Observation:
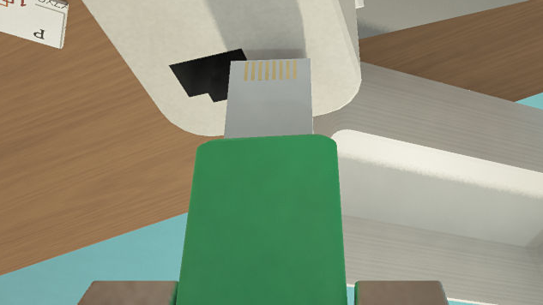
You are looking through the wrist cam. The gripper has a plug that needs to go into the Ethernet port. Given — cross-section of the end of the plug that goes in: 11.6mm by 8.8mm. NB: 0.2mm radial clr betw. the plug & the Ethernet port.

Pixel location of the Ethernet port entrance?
(214, 73)

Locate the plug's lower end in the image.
(273, 72)

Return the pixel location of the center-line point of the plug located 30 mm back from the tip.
(267, 274)

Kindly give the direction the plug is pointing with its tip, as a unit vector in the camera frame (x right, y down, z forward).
[-0.09, -0.78, 0.61]

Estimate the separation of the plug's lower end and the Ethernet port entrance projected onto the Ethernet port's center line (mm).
2.4 mm

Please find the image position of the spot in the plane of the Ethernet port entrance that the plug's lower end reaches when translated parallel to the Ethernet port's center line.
(274, 62)

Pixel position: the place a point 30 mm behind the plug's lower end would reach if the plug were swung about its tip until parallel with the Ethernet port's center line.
(249, 250)

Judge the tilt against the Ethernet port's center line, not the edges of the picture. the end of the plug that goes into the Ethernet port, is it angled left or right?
left

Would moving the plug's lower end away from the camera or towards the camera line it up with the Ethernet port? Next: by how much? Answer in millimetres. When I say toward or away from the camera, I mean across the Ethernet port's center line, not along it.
Away, 4.7 mm

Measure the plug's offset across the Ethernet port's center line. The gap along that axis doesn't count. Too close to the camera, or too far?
Too close.

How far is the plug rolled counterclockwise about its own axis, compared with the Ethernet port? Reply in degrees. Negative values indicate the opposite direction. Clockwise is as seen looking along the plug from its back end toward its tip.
-15.6

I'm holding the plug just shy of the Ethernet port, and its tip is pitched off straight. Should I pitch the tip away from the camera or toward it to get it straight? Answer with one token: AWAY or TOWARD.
AWAY

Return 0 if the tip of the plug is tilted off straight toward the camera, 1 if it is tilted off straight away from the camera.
0
